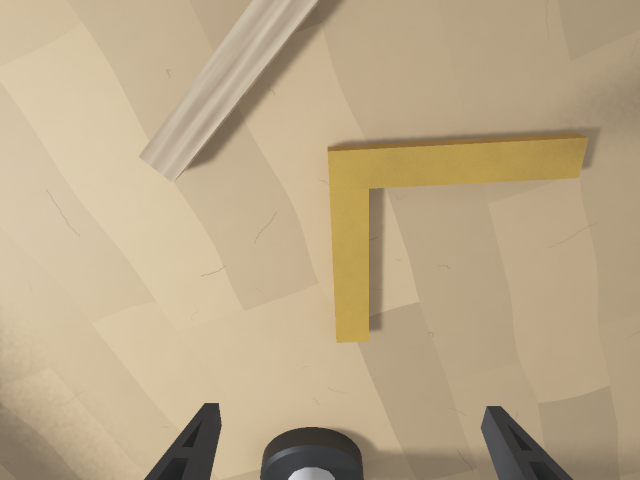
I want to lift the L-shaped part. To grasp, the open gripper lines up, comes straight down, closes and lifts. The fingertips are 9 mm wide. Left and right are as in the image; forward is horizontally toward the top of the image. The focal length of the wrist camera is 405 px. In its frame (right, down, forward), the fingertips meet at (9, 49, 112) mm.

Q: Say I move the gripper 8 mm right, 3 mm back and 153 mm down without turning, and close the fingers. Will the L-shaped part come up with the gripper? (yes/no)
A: yes

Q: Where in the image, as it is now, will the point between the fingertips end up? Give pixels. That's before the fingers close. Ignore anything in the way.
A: (348, 211)

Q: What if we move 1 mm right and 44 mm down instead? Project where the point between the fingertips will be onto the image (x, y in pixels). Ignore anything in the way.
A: (347, 317)

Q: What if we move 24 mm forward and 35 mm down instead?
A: (347, 273)
